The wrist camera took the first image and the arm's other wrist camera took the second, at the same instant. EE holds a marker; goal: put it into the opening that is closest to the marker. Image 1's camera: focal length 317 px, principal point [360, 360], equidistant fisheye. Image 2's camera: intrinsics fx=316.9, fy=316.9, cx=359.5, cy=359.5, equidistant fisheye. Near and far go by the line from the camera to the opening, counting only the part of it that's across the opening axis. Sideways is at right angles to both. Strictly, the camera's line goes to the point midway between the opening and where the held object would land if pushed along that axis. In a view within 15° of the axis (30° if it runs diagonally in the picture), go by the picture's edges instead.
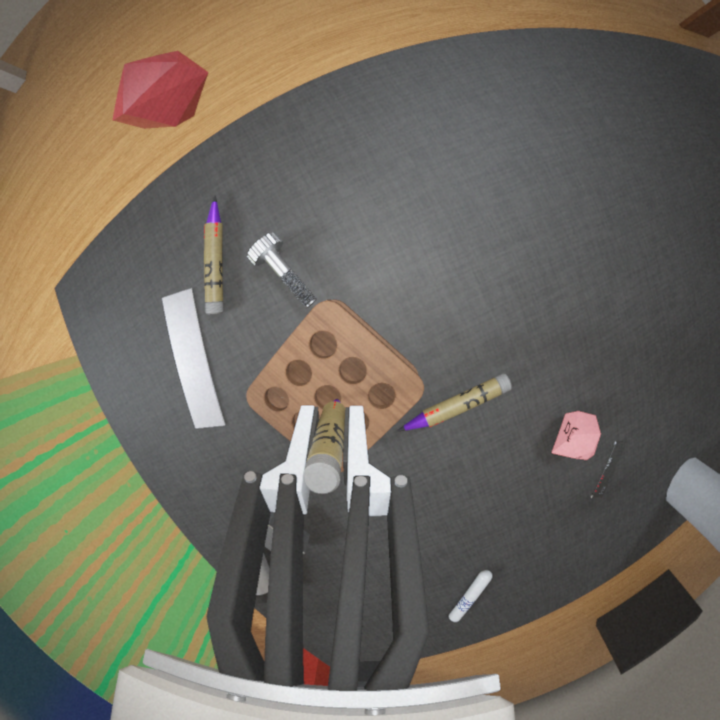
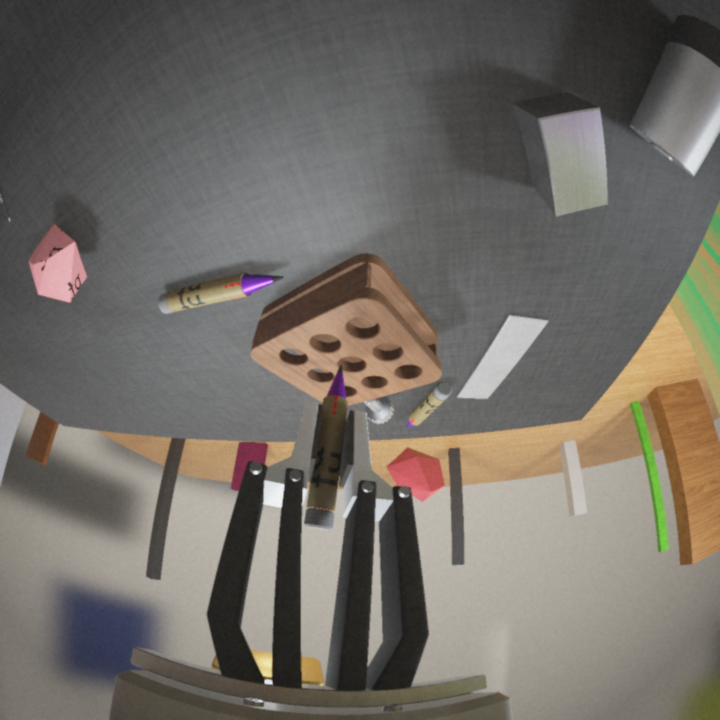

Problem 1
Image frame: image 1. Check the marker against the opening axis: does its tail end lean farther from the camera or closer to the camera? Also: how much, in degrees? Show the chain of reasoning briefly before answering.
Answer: If it were straight, the marker would be seen about 21° from end-on
It's seen about 20° from end-on
Its tail end leans 21 - 20 = 1° closer to the camera, so its leading end points farther from the camera
So: closer, 1°
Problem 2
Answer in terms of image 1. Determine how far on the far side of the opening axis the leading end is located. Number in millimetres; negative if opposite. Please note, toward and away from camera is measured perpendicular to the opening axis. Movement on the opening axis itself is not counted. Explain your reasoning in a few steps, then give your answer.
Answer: Image 1: leading end at [337, 399], opening at [327, 398]
Image 2: leading end at [341, 365], opening at [351, 365]
Let g be the gap along the axis, d the offset away from image 1's camera, and s the offset to the right in image 1
s ≈ 5.6 mm
In image 1 it looks -1.9 mm out along the axis: 0.36 g + 0.93 d - 0.04 s = -1.9
In image 2 it looks 0.7 mm out along the axis: 0.84 g - 0.45 d - 0.28 s = 0.7
Solving: g = 1.4 mm, d = -2.4 mm
So: -2.4
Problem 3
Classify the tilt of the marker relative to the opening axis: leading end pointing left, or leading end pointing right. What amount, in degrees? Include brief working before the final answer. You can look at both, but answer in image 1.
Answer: Leading end at [337, 399]
50 mm back along its center line: [329, 436]
If it were straight, that would be at [324, 436]
The difference has a component of 5.0 px right
At about 2.24 px/mm, that's 5.0 / 2.24 = 2.2 mm
Its tail end leans asin(2.2 / 50) = 3° that way, so its leading end points left
So: left, 3°
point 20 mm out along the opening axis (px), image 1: [322, 410]
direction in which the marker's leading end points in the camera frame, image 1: [0.00, -0.21, 0.98]
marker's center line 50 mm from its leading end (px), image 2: [328, 453]
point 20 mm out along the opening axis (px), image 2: [349, 397]
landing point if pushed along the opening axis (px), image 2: [341, 363]
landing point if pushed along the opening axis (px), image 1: [337, 398]
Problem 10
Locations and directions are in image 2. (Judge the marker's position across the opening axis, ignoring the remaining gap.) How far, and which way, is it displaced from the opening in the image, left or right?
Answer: 6.0 mm left
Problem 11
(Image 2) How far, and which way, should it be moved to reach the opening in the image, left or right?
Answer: 6.0 mm right
